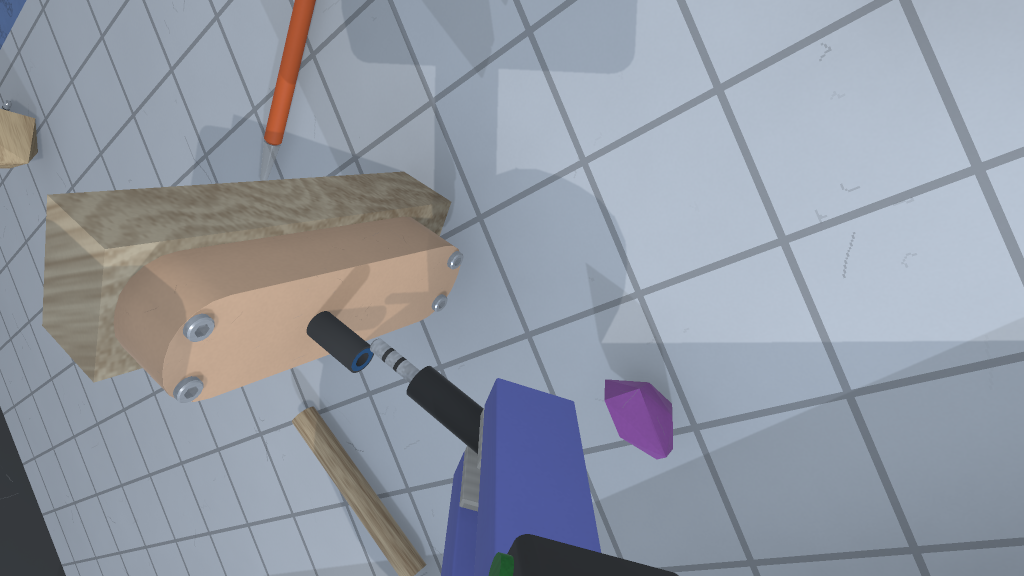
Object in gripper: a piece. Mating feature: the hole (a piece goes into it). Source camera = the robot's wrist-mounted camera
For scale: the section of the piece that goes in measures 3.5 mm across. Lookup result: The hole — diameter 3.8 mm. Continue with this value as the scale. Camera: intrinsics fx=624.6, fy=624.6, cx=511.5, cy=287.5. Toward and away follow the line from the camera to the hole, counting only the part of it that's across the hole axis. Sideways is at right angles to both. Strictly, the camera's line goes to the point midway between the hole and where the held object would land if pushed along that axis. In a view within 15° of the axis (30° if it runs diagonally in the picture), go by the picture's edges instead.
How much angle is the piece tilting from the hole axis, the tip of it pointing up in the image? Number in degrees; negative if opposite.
0.6
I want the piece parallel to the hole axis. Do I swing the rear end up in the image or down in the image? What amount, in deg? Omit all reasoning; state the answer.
0.6° up
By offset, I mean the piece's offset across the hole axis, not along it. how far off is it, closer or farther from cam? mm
closer, 3.3 mm
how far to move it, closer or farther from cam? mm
farther, 3.3 mm
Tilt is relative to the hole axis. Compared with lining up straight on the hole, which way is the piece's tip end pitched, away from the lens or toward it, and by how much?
Toward the lens, 3.2°
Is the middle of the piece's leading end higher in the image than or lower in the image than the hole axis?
higher
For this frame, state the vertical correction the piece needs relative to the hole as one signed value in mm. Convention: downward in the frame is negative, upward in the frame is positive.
-4.4 mm
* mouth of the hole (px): (362, 359)
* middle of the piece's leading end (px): (374, 343)
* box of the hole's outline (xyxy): [355, 352, 368, 366]
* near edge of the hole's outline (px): (359, 357)
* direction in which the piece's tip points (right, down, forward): [-0.77, -0.55, 0.33]
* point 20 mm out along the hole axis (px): (425, 411)
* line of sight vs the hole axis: 61.1°
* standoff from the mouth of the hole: 1.5 mm
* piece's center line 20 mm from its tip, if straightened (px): (439, 395)
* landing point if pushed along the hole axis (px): (369, 339)
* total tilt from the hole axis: 3.2°
